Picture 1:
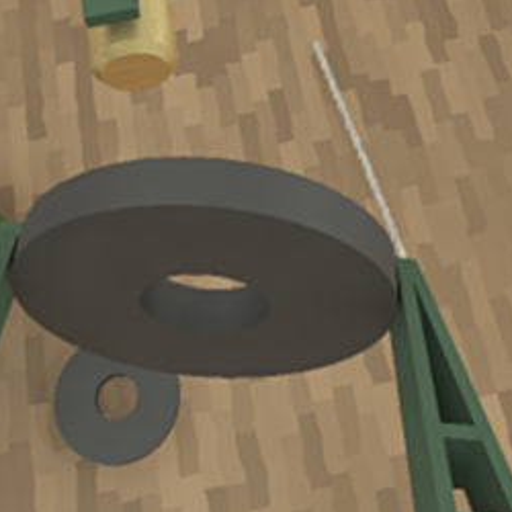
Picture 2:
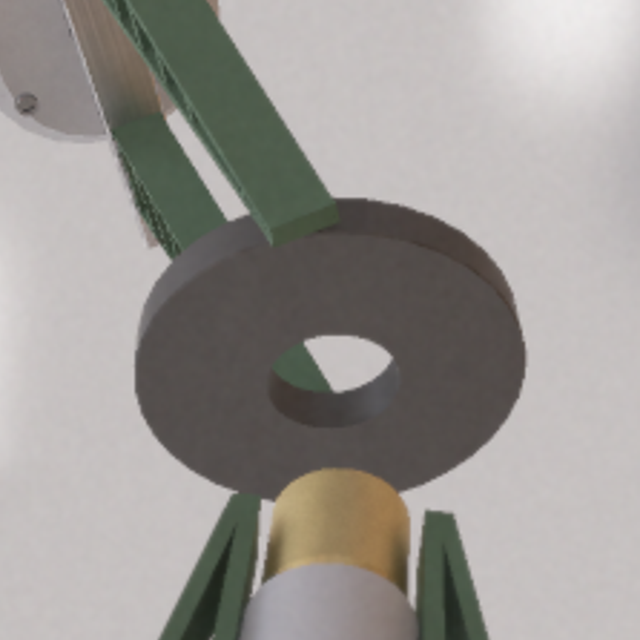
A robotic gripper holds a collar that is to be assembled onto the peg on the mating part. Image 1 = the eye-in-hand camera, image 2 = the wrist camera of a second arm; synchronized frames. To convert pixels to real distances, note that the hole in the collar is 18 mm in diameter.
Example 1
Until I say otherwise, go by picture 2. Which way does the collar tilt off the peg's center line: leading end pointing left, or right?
Right
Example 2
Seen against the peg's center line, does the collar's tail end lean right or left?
Left
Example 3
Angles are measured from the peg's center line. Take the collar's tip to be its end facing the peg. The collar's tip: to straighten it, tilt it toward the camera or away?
Toward, by 11°.
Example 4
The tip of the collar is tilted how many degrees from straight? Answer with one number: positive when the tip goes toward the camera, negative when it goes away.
-11°
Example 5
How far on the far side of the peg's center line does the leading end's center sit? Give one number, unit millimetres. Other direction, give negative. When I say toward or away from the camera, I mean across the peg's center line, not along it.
8.8
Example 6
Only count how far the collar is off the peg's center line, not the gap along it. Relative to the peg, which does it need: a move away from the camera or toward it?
toward
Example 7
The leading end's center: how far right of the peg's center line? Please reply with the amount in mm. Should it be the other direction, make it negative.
-2.7
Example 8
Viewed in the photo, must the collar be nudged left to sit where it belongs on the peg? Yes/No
No
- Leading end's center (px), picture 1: (209, 260)
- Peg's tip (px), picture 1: (135, 72)
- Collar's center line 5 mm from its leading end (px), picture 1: (206, 292)
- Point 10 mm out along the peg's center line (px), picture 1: (140, 124)
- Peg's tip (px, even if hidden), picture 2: (342, 513)
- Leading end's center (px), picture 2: (333, 383)
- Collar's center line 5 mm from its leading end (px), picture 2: (331, 357)
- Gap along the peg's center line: 36.0 mm
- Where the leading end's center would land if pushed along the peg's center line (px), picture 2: (310, 572)
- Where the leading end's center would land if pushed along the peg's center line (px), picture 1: (183, 53)
